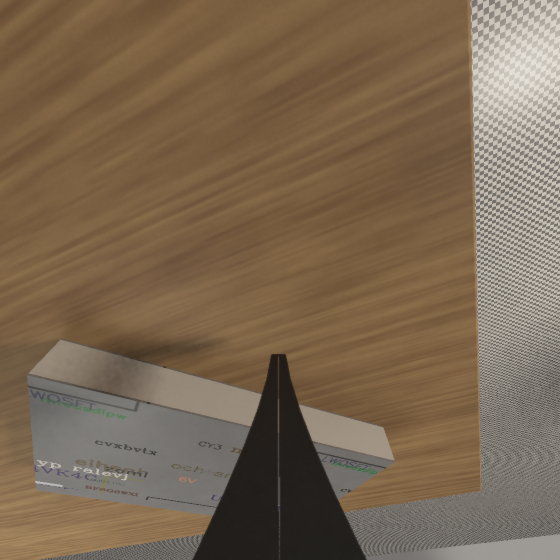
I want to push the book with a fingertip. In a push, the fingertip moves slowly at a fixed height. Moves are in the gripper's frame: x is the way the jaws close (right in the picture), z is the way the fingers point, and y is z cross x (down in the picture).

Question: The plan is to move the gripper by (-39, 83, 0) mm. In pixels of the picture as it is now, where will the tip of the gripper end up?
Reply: (217, 446)

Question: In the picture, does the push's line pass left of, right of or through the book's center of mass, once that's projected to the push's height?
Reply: Through it

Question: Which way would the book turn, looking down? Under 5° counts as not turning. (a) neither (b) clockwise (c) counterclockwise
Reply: a
